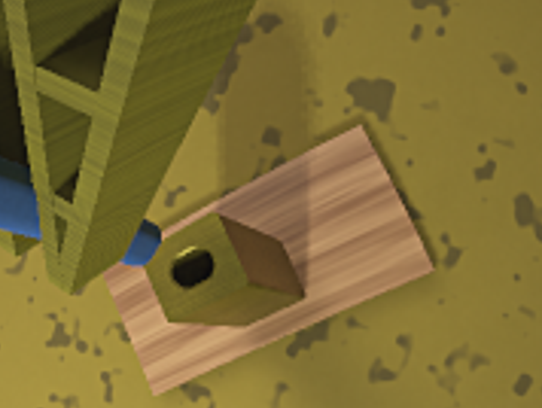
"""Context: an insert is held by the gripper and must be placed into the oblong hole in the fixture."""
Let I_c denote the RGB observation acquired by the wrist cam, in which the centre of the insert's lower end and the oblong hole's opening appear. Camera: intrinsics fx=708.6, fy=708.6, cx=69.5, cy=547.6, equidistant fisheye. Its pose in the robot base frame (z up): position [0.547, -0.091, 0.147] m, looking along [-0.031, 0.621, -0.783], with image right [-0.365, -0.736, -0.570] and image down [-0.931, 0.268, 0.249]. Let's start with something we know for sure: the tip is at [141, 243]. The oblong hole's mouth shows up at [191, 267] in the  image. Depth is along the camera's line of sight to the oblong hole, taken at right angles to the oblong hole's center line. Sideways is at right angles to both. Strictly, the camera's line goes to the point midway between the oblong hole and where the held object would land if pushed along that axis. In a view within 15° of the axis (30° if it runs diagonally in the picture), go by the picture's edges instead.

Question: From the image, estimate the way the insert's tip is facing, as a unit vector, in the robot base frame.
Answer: [0.00, 0.10, -0.99]

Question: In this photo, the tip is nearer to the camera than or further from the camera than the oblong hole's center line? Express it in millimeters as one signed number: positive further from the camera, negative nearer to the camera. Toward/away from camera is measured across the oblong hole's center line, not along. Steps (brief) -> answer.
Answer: Tip at [141, 243], oblong hole at [191, 267]
Gap along the axis ≈ 10.8 mm
Pushed straight in, it lands at [172, 251]
Its miss has a component of 22.6 px further from the camera
Scale that way ≈ 5.31 px/mm
Offset = 22.6 / 5.31 = 4.3 mm
=> 4.3

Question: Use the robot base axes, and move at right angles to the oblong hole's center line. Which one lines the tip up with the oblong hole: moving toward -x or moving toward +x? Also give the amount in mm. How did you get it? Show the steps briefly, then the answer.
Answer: Move toward the bottom of the picture ≈ 2.1 mm, along [-0.77, 0.63, 0.00]
Move further from the camera ≈ -4.3 mm, along [0.63, 0.77, 0.00]
x: 2.1 × -0.77 + -4.3 × 0.63 = -4.3 mm
=> 4.3 mm -x

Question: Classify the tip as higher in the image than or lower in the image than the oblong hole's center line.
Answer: Higher

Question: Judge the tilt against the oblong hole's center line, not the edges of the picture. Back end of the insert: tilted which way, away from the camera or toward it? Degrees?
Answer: Toward the camera, 5°

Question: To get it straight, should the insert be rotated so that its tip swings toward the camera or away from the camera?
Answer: Toward the camera

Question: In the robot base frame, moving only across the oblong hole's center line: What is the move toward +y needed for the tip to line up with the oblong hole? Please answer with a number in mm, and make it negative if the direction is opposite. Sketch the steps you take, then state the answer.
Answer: Move toward the bottom of the picture ≈ 2.1 mm, along [-0.77, 0.63, 0.00]
Move further from the camera ≈ -4.3 mm, along [0.63, 0.77, 0.00]
y: 2.1 × 0.63 + -4.3 × 0.77 = -2.0 mm
=> -2.0

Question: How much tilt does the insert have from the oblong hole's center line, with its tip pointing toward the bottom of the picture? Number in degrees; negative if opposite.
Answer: 4

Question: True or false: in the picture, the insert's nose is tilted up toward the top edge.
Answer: False

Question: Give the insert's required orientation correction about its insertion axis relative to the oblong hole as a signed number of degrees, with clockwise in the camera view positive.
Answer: 31°

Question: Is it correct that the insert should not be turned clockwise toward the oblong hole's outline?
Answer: No

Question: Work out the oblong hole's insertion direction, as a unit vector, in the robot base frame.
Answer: [0.00, 0.00, -1.00]

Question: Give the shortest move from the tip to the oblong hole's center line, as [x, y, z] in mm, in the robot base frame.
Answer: [-4.3, -2.0, 0.0]

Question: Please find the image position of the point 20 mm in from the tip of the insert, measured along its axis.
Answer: [80, 221]

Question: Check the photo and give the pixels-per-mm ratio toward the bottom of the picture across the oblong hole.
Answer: 5.8

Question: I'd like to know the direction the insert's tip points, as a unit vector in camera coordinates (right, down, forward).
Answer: [0.49, -0.22, 0.84]

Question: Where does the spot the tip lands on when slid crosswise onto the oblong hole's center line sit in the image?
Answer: [162, 261]
